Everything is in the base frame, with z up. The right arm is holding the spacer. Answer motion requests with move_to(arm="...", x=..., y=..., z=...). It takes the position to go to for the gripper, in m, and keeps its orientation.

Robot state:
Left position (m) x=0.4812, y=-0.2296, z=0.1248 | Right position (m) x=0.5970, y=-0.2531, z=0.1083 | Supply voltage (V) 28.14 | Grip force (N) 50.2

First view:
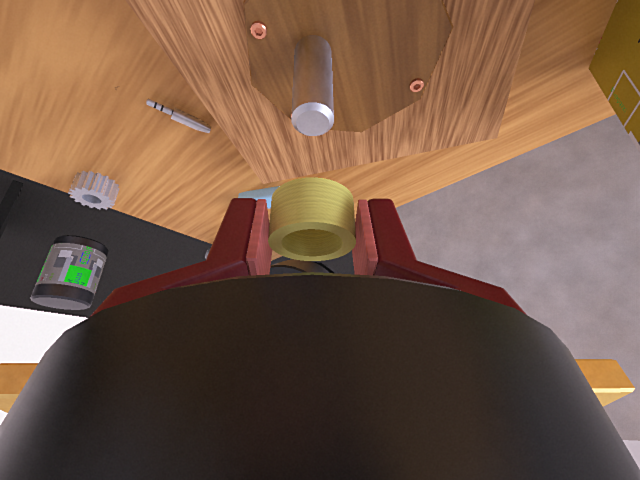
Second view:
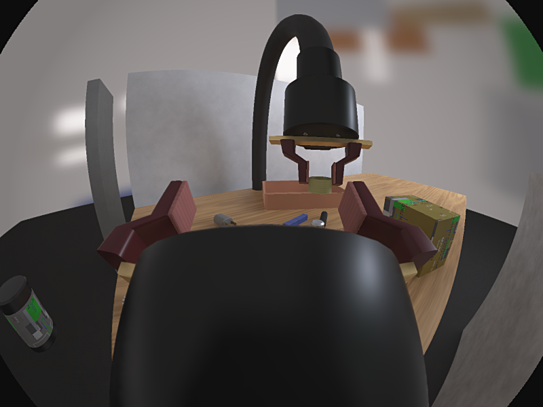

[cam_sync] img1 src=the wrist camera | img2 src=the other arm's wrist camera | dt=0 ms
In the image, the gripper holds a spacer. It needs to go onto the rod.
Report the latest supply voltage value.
28.14 V
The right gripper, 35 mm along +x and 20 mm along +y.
move_to(arm="right", x=0.6320, y=-0.2331, z=0.1083)
